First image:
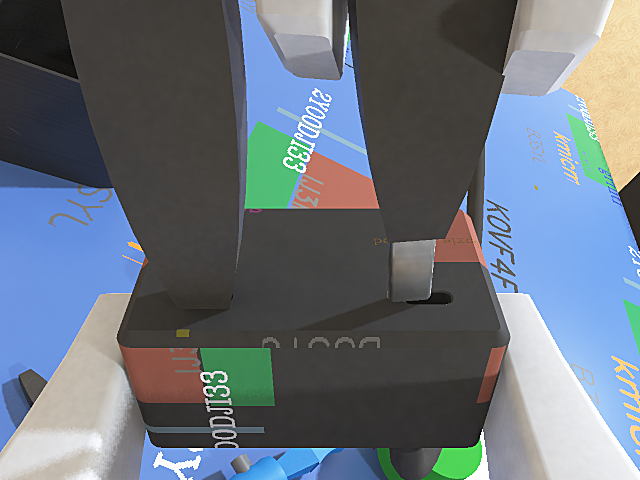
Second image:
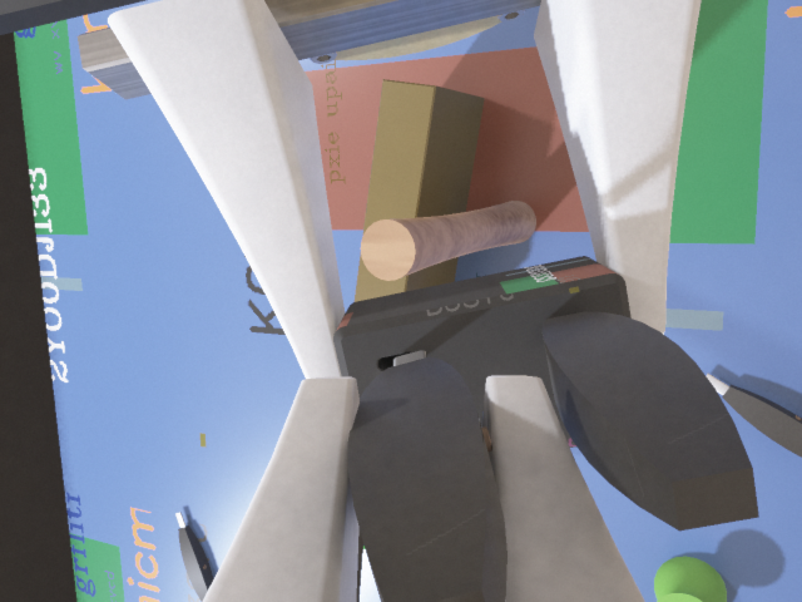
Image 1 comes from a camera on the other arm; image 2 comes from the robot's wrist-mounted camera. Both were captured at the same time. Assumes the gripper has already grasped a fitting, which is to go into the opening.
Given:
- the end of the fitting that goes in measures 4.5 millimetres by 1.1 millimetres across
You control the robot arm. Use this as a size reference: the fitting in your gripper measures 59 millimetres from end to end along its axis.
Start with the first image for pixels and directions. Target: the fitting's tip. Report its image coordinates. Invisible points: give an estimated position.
[408, 297]
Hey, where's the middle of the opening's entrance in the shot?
[427, 297]
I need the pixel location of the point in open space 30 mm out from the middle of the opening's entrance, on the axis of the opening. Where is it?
[475, 2]
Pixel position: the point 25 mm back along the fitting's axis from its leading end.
[423, 67]
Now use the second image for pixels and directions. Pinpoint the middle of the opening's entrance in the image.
[396, 361]
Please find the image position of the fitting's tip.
[410, 357]
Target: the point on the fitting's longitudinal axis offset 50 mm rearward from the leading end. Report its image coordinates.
[433, 547]
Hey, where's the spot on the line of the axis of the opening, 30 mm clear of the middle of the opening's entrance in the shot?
[383, 447]
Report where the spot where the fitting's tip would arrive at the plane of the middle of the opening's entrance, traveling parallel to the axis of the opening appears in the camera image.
[410, 356]
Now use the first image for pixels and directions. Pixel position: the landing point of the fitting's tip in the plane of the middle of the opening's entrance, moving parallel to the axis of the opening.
[408, 299]
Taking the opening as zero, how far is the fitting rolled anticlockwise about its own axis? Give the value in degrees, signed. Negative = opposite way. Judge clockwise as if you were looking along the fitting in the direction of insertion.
3
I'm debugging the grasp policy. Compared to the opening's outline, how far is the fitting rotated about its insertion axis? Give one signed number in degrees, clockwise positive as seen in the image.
-3°
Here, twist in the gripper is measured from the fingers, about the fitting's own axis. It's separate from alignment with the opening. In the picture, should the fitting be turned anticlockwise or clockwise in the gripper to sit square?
clockwise
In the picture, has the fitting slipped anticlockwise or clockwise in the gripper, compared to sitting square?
anticlockwise
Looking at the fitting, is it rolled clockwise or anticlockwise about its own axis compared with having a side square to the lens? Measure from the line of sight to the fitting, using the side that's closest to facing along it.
anticlockwise
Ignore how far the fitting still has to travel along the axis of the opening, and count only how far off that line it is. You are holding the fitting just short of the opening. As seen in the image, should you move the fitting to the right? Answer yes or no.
Yes
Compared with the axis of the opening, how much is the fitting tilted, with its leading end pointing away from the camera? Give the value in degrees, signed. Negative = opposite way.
1
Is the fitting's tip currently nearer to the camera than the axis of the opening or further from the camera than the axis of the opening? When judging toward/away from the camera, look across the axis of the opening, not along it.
nearer
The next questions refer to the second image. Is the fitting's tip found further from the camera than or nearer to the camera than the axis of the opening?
nearer
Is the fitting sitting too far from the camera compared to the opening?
No
